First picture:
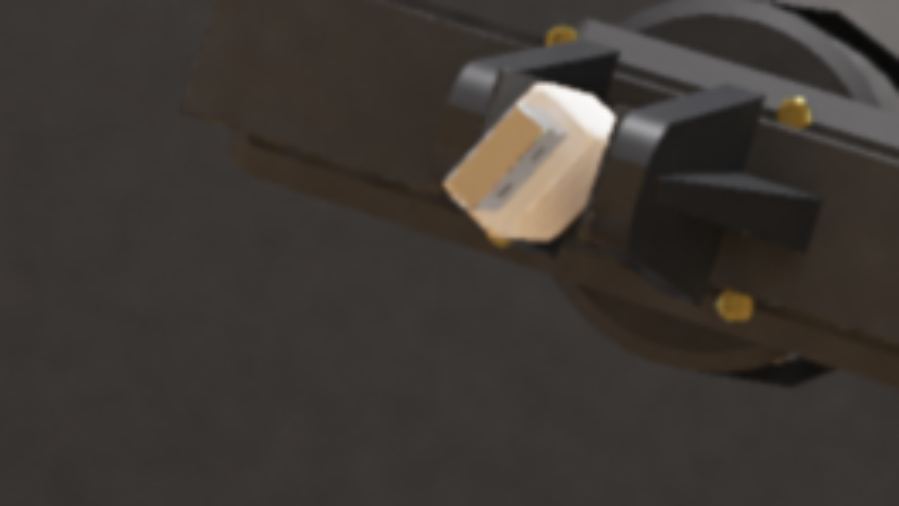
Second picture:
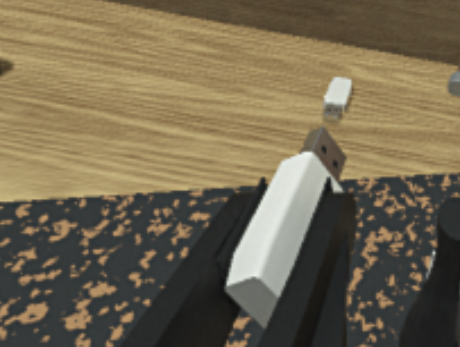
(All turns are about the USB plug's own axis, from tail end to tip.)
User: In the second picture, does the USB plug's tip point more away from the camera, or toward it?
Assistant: Away

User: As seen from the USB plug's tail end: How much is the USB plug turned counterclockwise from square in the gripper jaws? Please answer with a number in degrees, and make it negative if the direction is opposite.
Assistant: 25.7

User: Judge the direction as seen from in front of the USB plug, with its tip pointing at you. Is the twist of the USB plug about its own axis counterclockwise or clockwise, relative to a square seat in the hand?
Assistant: Clockwise

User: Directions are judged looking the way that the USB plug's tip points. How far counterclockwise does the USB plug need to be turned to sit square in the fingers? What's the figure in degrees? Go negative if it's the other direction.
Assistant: -25.7

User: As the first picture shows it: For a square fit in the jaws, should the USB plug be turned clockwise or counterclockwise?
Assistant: Counterclockwise
